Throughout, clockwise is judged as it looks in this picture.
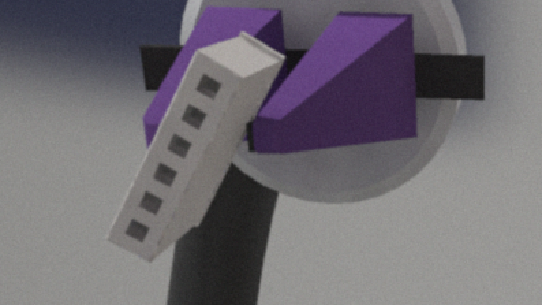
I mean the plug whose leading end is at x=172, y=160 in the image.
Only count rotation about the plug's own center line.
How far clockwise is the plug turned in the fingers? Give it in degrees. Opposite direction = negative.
31
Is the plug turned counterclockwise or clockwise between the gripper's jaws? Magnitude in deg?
clockwise, 31°
